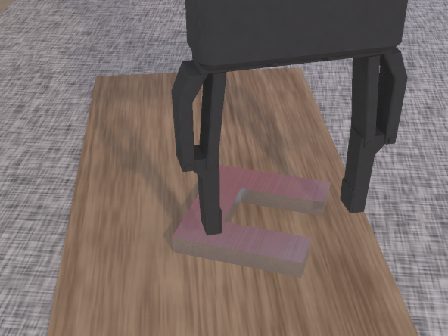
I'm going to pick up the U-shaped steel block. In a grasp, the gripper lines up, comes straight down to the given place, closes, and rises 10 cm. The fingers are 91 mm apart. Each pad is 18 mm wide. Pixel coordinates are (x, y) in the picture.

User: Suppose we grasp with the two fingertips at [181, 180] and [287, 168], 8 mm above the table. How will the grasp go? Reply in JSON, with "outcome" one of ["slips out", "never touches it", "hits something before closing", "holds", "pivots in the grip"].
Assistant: {"outcome": "slips out"}
